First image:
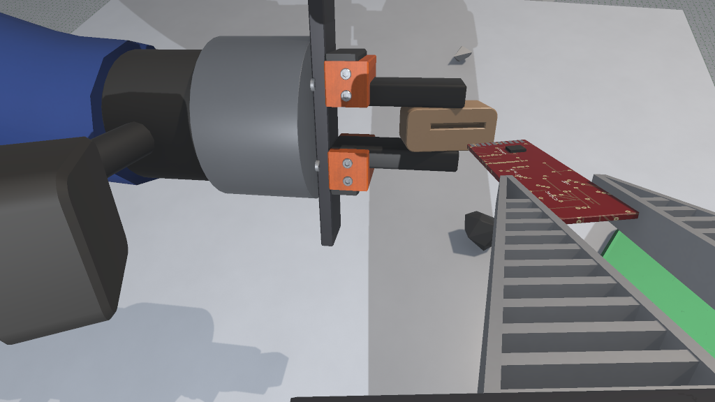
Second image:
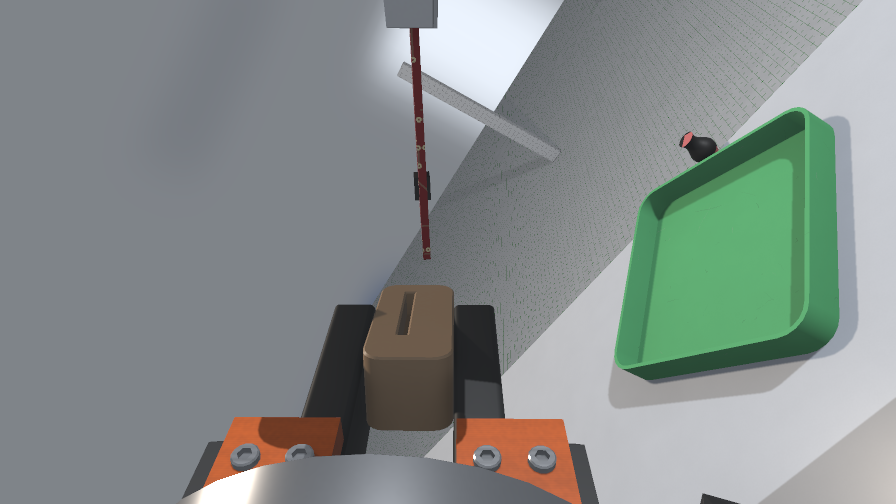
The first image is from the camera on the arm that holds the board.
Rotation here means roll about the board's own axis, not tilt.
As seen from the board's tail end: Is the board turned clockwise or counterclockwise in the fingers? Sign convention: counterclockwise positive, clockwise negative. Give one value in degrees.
5
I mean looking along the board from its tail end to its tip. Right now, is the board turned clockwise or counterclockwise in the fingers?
Counterclockwise
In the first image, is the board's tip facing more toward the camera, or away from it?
Away
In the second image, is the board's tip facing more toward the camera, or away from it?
Away
